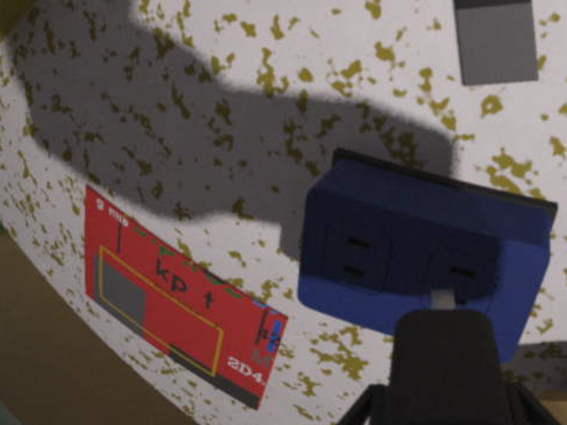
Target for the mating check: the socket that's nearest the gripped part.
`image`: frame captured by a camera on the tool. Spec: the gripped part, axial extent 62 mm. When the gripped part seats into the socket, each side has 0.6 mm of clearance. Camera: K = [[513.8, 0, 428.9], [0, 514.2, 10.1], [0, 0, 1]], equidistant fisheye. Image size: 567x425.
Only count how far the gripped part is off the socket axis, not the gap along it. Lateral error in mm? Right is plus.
-3.0 mm
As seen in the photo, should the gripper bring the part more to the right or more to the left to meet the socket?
It should bring it more to the right.
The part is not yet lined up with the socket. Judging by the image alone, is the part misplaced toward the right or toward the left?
Toward the left
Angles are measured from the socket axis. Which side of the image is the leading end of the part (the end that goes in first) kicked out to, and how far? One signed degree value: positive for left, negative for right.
10°
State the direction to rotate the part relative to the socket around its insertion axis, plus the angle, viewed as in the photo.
clockwise, 12°
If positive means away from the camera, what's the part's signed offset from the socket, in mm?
-3.3 mm
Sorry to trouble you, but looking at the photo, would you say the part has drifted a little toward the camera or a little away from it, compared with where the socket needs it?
toward
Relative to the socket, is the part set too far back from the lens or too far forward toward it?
Too far forward toward the lens, 3.3 mm.
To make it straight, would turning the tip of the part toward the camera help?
Yes
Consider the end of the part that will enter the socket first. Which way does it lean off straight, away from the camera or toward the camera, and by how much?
Away from the camera, 9°
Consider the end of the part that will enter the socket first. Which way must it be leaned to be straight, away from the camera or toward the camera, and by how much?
Toward the camera, 9°
